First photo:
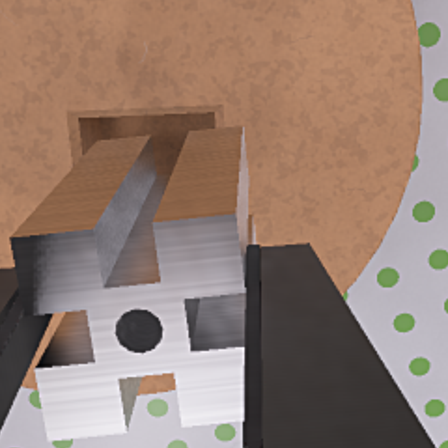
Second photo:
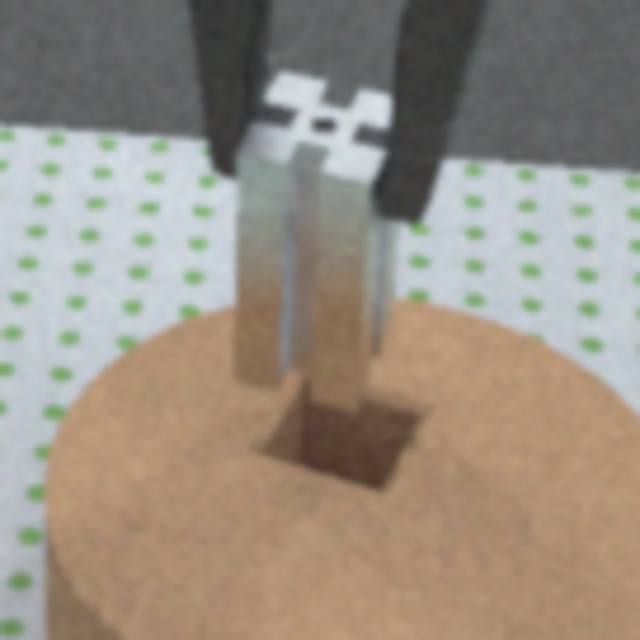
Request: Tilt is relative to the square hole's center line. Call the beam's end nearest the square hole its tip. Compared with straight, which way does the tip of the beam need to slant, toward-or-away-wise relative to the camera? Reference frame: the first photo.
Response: Toward the camera
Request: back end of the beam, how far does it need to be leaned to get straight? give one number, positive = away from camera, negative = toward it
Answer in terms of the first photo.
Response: +5°
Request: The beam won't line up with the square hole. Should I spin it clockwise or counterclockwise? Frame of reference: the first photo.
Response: Spin it 4° clockwise.
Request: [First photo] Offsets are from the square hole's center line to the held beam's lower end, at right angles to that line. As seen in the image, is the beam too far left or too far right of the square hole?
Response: Too far right
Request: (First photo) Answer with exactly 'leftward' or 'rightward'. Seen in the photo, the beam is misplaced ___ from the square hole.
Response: rightward
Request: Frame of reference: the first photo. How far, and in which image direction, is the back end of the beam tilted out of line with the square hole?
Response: 2° to the left
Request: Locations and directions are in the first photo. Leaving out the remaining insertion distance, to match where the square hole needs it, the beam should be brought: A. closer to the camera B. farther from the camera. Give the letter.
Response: B
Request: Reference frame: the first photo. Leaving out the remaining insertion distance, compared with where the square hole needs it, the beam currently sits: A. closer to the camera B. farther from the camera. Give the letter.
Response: A
